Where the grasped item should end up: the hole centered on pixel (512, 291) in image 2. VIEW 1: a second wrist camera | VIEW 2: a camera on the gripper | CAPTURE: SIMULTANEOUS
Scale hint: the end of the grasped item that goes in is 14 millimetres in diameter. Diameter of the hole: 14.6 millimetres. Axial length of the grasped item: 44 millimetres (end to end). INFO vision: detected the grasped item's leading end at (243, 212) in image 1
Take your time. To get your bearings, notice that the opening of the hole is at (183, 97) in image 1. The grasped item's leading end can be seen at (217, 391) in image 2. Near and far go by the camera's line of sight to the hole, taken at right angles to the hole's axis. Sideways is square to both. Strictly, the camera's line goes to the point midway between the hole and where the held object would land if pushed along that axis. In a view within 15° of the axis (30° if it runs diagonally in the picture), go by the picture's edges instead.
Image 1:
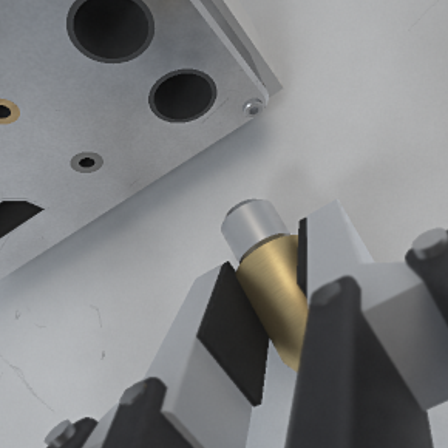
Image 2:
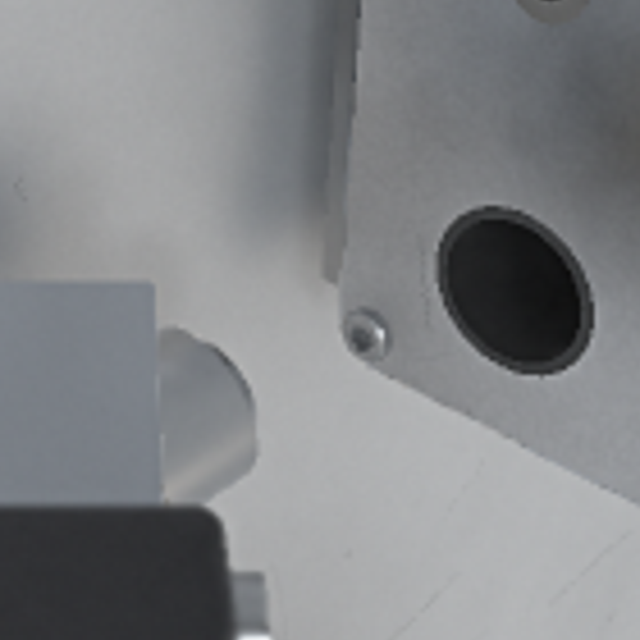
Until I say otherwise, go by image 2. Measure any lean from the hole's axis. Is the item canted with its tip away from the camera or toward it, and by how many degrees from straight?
Tip toward the camera, 8°
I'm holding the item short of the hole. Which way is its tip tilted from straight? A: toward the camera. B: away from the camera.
A
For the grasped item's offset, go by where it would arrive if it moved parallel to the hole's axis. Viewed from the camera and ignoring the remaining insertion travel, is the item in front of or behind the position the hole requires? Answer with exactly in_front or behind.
behind
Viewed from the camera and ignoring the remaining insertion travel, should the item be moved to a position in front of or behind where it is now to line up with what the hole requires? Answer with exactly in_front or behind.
in_front
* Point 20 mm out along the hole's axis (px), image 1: (206, 159)
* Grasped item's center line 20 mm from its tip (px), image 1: (282, 279)
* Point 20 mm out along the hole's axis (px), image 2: (387, 378)
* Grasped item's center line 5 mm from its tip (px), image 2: (173, 419)
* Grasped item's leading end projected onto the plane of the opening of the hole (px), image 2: (427, 259)
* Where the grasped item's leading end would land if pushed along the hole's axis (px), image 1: (206, 116)
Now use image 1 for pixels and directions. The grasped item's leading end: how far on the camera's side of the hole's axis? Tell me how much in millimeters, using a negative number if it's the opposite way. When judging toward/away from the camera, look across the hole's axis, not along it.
-9
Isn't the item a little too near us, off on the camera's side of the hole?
No
